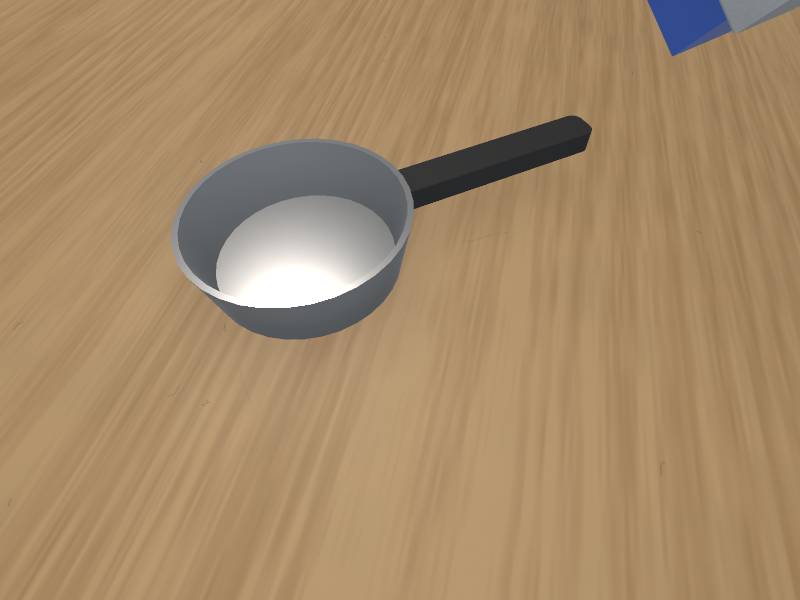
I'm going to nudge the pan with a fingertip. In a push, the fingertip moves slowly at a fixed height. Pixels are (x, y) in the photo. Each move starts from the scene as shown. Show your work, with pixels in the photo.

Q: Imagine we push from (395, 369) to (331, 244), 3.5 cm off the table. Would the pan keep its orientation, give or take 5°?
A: Center of mass: (321, 237)
The line of the push goes through the center of mass.
That leaves almost no lever to turn it.
Answer: Yes.

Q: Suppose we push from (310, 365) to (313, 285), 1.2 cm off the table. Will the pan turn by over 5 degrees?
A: Center of mass: (321, 237)
Looking along the push, its line passes 0.4 cm left of the center of mass.
That leaves almost no lever to turn it.
Answer: No
